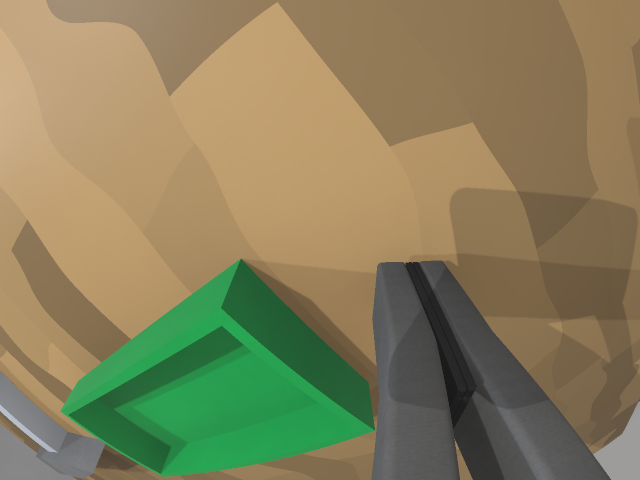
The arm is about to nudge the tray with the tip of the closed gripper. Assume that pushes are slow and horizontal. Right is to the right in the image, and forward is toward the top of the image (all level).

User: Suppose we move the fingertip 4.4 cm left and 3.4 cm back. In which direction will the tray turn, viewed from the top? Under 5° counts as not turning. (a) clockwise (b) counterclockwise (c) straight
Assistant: c

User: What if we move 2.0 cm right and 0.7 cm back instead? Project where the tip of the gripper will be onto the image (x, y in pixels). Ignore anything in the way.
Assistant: (462, 308)

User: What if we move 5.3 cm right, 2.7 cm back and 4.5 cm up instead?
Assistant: (578, 435)

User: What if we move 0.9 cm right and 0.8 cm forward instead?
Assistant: (440, 267)

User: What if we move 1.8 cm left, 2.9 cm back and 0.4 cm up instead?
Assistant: (342, 372)

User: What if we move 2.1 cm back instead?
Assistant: (396, 344)
